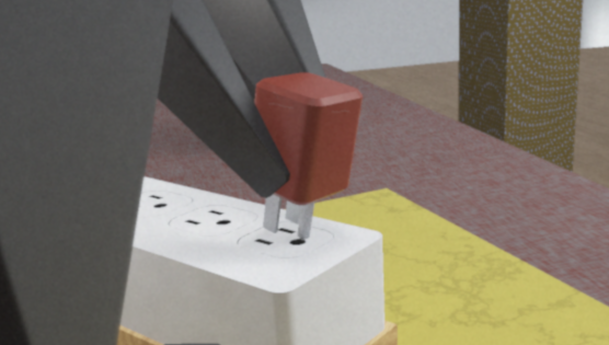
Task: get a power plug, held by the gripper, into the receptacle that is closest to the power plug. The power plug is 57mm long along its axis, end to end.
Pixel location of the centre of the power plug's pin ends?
[291, 230]

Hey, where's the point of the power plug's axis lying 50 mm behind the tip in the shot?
[308, 103]

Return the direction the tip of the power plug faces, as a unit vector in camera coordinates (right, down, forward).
[-0.14, 0.91, 0.38]

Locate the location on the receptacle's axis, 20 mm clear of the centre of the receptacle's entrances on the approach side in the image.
[281, 187]

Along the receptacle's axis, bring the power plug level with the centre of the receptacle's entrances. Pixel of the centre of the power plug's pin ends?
[291, 235]

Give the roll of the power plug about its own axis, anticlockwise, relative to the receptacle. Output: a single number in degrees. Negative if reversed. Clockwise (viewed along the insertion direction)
0

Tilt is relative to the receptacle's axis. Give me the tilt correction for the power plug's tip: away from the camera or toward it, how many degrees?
Toward the camera, 5°

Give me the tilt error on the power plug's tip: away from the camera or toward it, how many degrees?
Away from the camera, 5°

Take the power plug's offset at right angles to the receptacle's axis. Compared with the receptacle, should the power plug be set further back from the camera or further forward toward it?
Further forward

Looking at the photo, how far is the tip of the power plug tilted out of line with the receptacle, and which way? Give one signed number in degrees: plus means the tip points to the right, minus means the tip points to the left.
-10°

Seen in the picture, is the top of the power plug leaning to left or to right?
right
